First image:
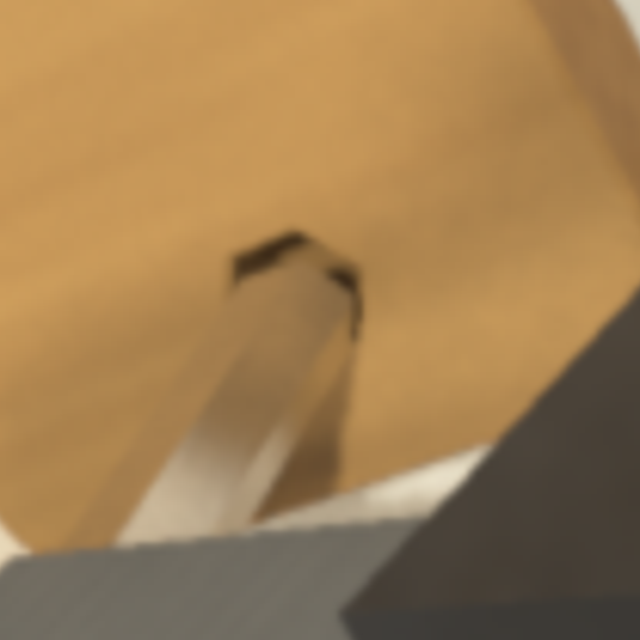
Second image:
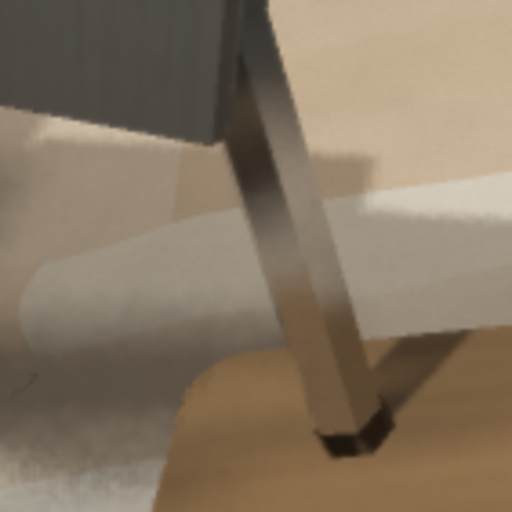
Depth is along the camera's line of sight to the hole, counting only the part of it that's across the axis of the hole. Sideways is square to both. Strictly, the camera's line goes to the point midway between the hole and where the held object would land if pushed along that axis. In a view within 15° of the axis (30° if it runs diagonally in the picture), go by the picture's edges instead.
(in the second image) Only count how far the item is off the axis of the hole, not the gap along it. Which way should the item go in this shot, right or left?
It should go right.
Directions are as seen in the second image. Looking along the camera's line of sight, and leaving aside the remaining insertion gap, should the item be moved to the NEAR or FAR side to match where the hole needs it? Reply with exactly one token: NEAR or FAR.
NEAR
